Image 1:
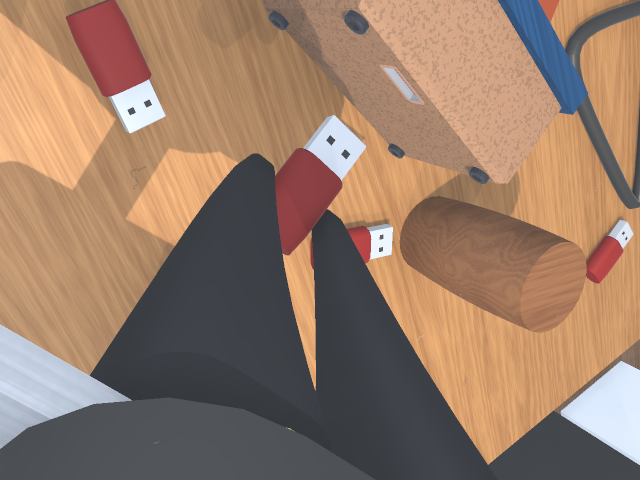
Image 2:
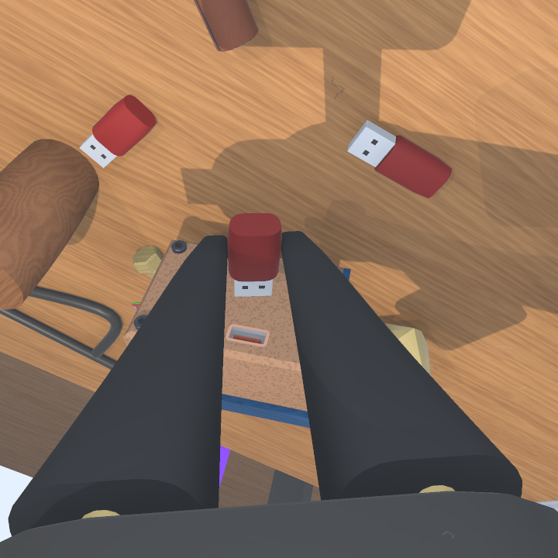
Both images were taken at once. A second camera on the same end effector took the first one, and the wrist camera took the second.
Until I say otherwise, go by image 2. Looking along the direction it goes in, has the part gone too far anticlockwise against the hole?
Yes

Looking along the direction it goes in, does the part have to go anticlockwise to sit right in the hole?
No

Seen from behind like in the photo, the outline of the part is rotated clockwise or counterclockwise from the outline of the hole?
counterclockwise

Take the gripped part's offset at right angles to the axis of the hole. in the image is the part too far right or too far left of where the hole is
too far right

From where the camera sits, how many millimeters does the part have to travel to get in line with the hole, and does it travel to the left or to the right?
2.6 mm, to the left

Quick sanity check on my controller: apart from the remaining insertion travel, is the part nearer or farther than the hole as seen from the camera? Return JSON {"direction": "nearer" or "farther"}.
{"direction": "farther"}

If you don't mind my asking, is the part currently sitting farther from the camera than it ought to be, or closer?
farther

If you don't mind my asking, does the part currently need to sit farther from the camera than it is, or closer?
closer

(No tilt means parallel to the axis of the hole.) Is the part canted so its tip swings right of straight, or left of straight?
Left

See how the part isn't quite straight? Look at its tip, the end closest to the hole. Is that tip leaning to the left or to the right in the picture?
Left

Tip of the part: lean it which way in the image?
Right

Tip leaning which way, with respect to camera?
Away from the camera.

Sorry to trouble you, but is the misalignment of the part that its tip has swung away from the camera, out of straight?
Yes
